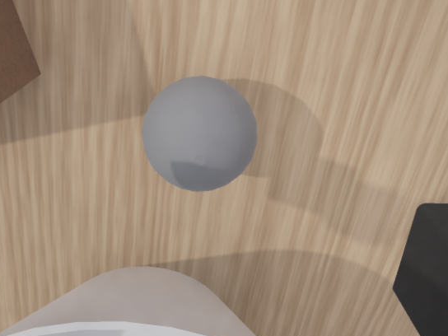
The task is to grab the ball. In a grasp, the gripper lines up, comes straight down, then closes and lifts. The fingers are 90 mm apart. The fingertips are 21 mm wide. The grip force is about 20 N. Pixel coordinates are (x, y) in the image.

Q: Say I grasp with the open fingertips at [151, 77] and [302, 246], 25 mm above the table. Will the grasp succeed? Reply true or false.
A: true
